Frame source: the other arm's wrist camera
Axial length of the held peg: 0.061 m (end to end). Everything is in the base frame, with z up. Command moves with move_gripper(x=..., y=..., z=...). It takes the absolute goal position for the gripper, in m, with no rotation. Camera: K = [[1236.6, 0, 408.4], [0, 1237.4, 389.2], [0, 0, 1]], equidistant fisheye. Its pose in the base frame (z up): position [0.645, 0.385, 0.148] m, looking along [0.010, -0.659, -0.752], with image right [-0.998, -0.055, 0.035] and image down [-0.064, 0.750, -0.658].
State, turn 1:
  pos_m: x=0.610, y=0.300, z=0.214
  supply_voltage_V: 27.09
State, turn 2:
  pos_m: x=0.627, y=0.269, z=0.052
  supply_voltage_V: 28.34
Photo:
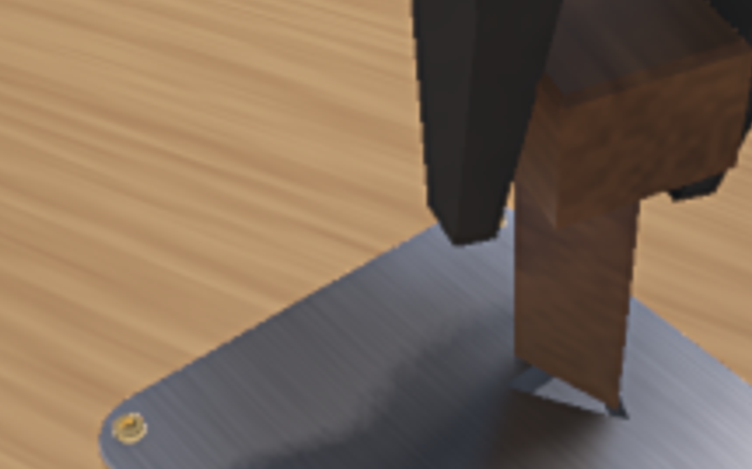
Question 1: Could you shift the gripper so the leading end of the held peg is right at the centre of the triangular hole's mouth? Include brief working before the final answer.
Now at x=0.627, y=0.269, z=0.052
Move by x=0.001, y=0.002, z=-0.001
x: 0.627 + 0.001 = 0.628
y: 0.269 + 0.002 = 0.271
z: 0.052 - 0.001 = 0.051
Final answer: move_gripper(x=0.628, y=0.271, z=0.051)

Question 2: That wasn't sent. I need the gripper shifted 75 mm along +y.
move_gripper(x=0.627, y=0.344, z=0.052)
